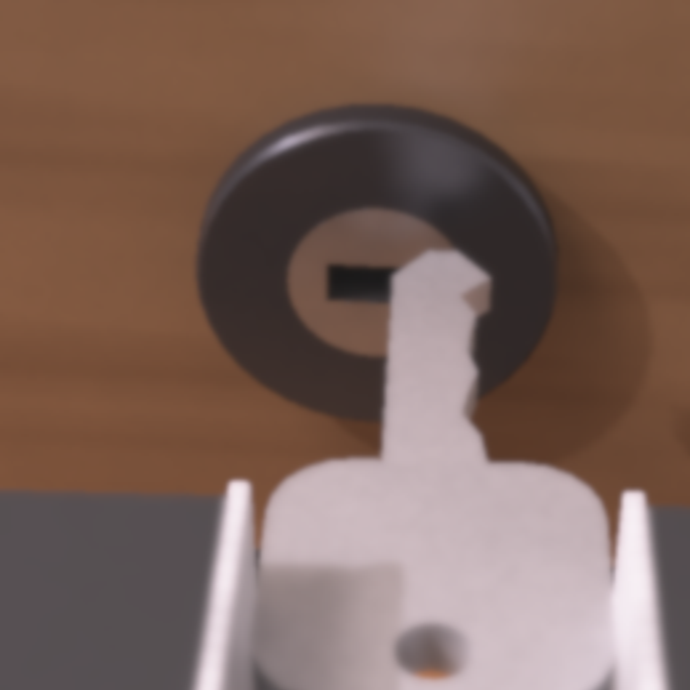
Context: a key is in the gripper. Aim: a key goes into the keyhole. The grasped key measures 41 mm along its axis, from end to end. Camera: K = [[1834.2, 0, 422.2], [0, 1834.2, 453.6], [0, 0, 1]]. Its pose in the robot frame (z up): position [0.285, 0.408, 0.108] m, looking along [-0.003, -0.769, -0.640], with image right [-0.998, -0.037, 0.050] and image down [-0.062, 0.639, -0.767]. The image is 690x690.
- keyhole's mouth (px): [376, 284]
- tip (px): [442, 267]
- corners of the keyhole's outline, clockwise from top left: [327, 263], [427, 268], [425, 305], [326, 300]
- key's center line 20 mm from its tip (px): [437, 459]
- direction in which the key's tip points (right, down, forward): [0.02, -0.64, 0.77]
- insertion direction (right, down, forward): [0.02, -0.64, 0.77]
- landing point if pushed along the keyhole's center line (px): [443, 236]
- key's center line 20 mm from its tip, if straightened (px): [437, 459]

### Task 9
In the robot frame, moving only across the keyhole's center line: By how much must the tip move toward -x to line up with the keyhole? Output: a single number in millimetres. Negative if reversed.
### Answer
-4.4

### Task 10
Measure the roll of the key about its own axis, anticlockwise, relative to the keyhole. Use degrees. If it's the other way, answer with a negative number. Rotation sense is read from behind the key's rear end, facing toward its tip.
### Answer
2.1

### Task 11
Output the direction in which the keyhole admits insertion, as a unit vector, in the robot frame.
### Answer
[0.02, -1.00, 0.00]

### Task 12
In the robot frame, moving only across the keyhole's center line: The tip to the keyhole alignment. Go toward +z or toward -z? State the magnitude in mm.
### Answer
4.2 mm -z

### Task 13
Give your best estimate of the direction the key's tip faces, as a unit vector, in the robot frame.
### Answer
[0.02, -1.00, 0.00]

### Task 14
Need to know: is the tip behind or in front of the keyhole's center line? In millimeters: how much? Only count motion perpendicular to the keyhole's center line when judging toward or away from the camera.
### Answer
4.2 mm in front

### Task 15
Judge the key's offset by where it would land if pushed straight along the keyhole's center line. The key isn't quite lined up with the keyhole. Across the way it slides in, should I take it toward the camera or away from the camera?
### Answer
away
